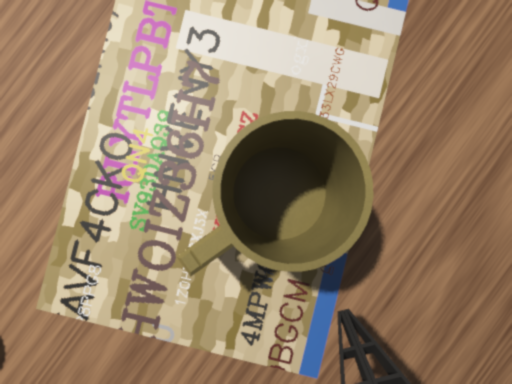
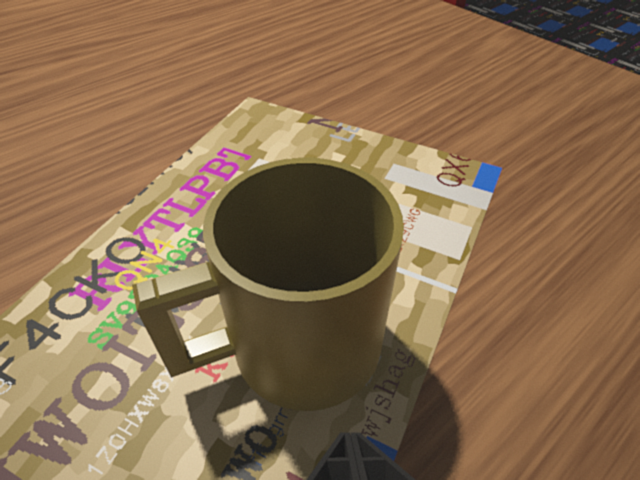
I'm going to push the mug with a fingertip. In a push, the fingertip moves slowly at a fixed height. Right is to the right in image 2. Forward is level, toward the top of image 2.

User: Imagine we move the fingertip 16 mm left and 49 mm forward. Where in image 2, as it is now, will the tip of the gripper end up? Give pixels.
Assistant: (302, 309)

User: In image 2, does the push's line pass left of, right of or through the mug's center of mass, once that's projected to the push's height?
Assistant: Through it

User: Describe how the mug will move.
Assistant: It slides along with almost no turn.

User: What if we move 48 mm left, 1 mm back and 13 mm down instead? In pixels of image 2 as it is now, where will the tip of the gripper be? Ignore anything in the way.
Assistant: (199, 463)

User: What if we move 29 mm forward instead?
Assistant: (346, 358)
